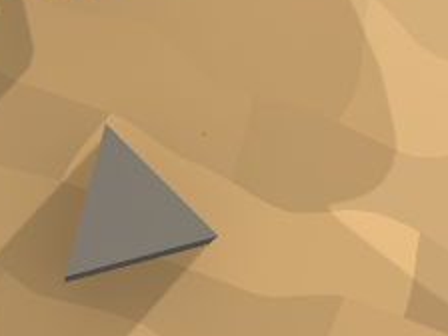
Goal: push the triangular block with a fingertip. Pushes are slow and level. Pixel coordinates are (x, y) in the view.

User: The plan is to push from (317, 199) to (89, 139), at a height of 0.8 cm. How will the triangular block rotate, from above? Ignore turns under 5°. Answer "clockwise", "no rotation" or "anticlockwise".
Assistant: anticlockwise
